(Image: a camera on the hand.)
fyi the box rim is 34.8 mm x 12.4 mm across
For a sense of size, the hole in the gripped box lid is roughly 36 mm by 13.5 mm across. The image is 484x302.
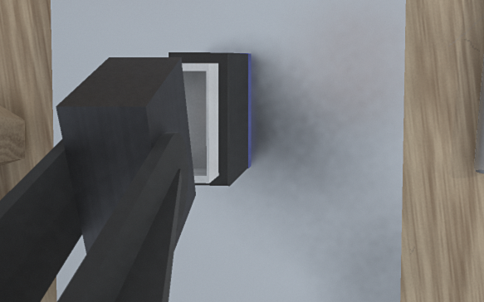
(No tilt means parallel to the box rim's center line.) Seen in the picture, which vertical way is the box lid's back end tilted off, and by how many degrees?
Down, 19°
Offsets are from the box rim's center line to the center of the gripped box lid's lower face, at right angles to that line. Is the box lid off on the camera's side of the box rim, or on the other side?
the other side
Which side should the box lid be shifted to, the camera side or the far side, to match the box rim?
The camera side, 4.1 mm.
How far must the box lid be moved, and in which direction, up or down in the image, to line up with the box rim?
1.6 mm down
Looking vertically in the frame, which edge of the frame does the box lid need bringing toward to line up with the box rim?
The bottom edge
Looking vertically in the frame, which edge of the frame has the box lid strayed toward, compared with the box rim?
The top edge
